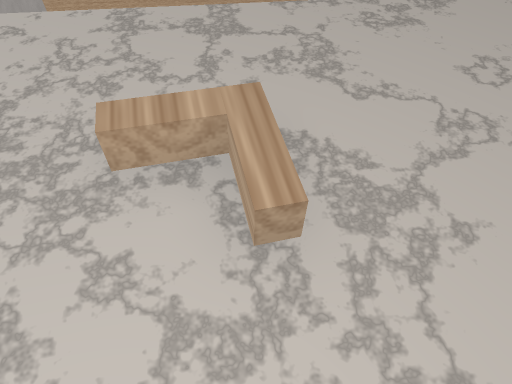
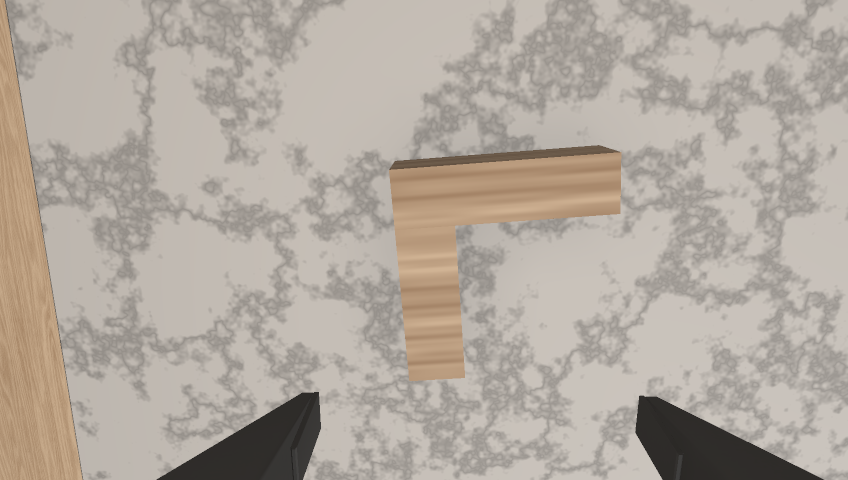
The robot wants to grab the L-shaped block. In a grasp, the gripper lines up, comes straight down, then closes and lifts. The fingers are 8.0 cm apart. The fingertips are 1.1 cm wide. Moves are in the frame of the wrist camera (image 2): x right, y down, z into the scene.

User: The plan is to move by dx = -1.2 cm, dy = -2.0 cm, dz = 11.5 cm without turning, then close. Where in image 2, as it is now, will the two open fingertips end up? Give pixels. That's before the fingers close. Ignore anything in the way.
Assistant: [342, 290] and [514, 291]

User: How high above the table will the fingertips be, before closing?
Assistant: 0.5 cm

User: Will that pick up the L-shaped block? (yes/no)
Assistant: yes

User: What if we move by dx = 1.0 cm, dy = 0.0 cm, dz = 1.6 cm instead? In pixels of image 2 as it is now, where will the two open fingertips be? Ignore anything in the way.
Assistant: [365, 392] and [649, 395]

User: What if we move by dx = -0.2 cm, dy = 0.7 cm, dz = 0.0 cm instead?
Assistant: [313, 436] and [629, 440]

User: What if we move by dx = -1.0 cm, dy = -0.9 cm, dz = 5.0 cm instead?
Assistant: [320, 338] and [552, 340]

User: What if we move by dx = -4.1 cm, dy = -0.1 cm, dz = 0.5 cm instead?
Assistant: [168, 401] and [470, 404]

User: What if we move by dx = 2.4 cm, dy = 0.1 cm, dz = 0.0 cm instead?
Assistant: [414, 414] and [732, 418]

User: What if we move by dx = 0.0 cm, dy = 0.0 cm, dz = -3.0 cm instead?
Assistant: [291, 457] and [697, 463]

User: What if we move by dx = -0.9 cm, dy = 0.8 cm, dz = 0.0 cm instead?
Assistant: [286, 439] and [601, 443]
